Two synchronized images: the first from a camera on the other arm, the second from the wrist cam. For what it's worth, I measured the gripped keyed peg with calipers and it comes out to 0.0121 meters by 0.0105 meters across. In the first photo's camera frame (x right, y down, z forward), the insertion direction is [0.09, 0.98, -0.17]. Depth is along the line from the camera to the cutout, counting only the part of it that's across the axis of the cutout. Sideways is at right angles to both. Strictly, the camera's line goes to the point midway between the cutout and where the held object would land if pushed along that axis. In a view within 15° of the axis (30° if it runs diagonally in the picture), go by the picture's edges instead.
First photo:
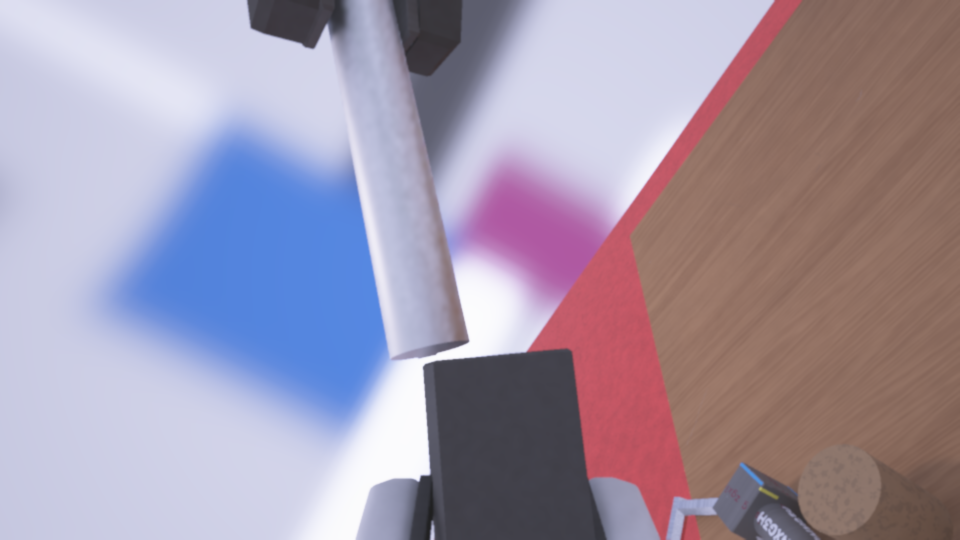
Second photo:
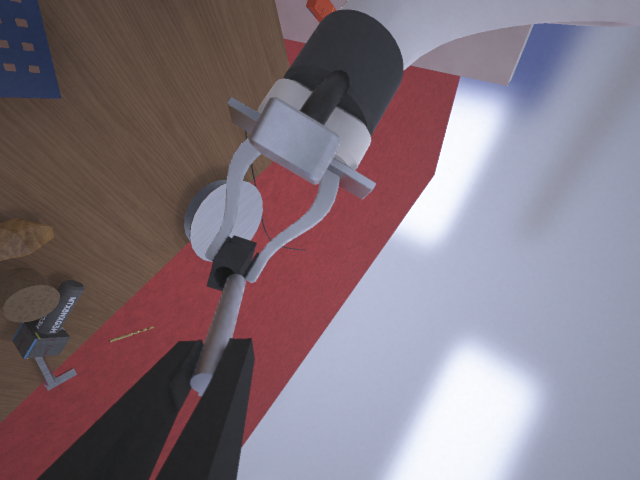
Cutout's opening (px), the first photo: x=487, y=356
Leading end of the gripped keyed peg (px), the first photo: x=430, y=350
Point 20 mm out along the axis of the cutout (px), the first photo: x=474, y=209
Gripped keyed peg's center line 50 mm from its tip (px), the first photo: x=363, y=29
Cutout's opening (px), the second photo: x=224, y=276
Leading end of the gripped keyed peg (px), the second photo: x=236, y=281
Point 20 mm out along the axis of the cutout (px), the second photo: x=211, y=293
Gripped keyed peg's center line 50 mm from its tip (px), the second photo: x=215, y=351
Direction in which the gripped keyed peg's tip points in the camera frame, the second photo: [-0.09, -0.43, 0.90]
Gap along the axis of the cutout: 1.4 mm
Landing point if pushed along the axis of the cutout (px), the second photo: x=236, y=280
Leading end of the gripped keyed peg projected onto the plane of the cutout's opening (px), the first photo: x=431, y=361
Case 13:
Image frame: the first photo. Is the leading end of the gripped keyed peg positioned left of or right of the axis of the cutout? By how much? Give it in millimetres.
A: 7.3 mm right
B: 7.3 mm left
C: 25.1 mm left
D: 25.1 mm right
B
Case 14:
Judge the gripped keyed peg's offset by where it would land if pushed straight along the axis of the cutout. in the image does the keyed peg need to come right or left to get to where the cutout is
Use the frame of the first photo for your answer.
right
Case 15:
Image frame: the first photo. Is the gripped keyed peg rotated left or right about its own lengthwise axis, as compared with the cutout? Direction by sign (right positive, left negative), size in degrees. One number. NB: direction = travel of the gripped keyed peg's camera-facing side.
0
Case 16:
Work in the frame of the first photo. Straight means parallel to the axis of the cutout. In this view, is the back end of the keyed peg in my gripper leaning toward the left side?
Yes
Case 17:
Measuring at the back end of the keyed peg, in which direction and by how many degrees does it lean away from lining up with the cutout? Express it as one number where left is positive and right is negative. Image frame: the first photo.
+8°
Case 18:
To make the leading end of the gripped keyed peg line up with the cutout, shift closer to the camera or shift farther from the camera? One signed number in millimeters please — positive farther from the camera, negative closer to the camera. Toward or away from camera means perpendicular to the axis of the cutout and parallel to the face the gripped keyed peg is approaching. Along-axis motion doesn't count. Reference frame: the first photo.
0.8
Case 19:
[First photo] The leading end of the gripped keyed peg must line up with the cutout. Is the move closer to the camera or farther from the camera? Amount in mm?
Farther, 0.8 mm
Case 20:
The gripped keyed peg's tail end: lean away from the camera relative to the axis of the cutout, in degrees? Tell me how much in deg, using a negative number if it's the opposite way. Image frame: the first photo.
4
